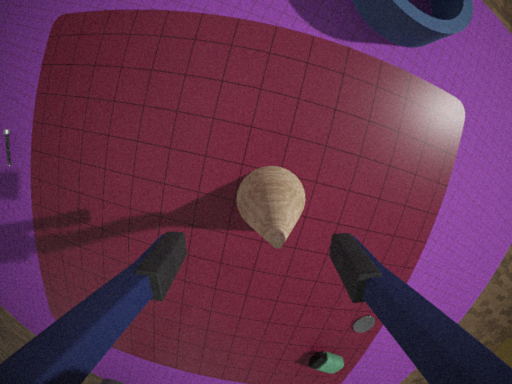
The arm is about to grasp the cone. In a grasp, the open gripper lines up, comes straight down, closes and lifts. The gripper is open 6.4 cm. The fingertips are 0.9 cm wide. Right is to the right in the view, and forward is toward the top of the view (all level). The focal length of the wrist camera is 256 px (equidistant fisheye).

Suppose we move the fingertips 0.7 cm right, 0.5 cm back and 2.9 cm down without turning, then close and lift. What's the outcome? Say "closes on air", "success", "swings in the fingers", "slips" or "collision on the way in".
success
